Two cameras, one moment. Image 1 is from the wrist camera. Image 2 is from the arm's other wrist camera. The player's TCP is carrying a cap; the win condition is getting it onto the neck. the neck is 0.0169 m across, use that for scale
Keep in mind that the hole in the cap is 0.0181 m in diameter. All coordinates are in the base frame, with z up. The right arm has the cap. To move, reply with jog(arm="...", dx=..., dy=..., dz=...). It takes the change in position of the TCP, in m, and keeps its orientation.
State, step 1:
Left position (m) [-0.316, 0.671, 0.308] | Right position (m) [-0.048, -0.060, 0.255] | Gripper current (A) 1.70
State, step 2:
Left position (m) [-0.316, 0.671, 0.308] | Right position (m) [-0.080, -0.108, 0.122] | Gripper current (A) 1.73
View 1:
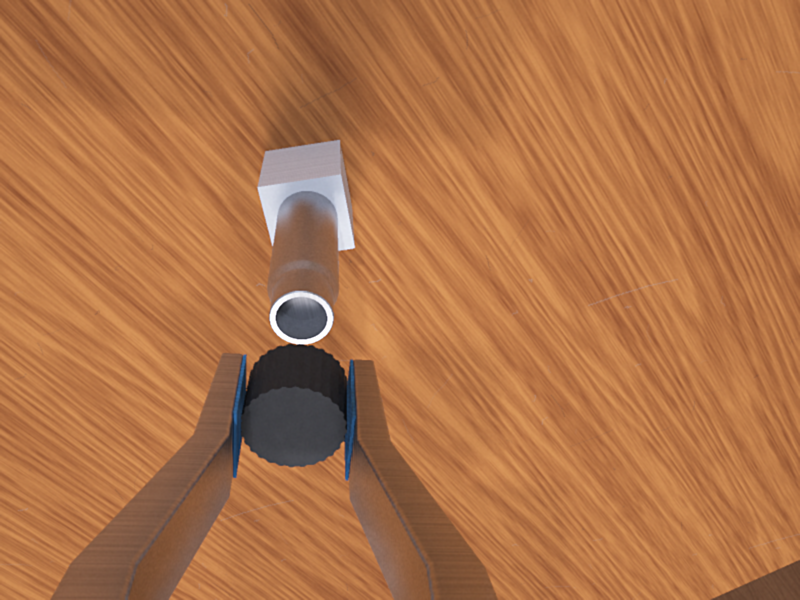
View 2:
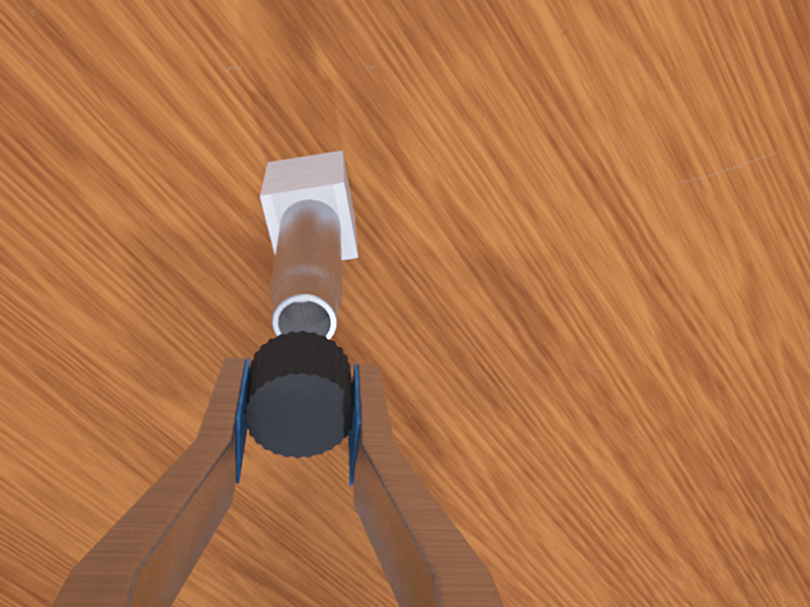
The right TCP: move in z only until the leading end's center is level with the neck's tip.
jog(arm="right", dx=0.000, dy=0.000, dz=-0.025)
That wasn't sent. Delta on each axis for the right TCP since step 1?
[-0.032, -0.048, -0.133]
